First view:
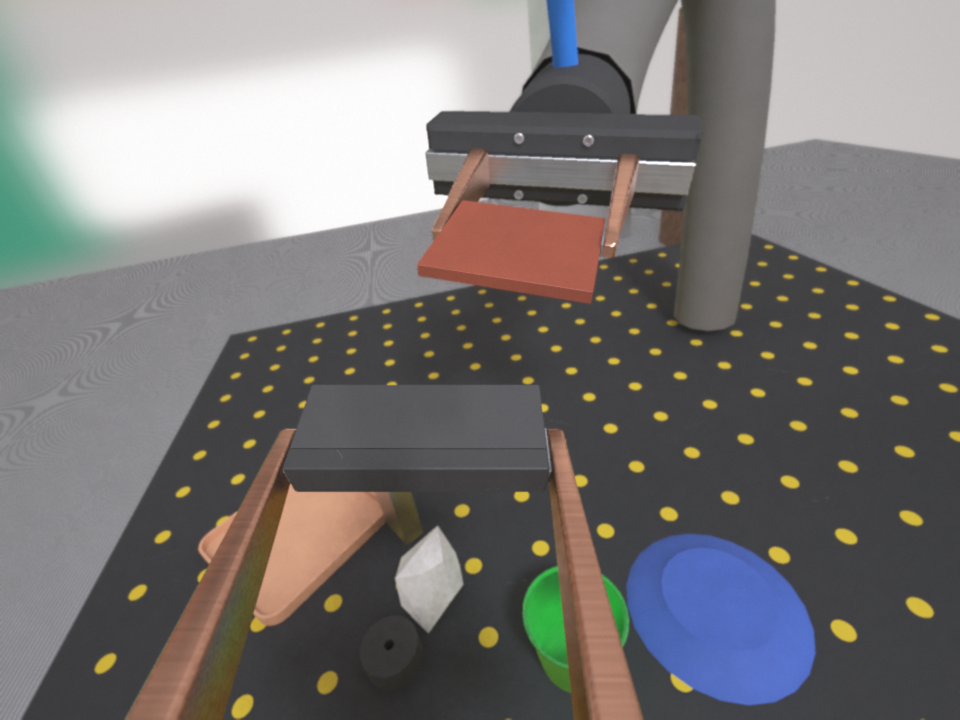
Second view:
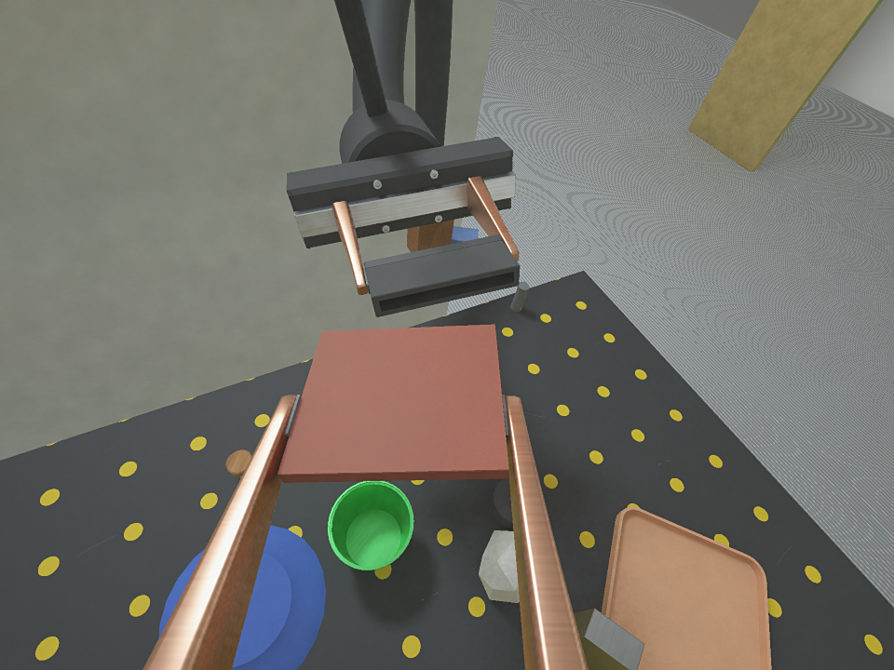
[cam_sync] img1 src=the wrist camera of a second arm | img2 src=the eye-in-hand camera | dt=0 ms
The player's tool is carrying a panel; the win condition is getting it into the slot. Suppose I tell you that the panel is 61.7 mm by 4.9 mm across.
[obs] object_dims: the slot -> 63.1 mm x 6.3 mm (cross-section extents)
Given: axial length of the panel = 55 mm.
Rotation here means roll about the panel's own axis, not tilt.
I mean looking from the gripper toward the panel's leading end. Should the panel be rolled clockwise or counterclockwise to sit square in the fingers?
clockwise
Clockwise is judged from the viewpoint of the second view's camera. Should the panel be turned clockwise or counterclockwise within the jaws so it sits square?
clockwise
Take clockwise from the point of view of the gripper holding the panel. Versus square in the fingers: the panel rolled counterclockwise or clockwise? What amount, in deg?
3 degrees counterclockwise
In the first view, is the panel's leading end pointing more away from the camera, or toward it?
toward
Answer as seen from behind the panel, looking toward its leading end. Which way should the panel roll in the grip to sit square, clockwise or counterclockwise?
clockwise
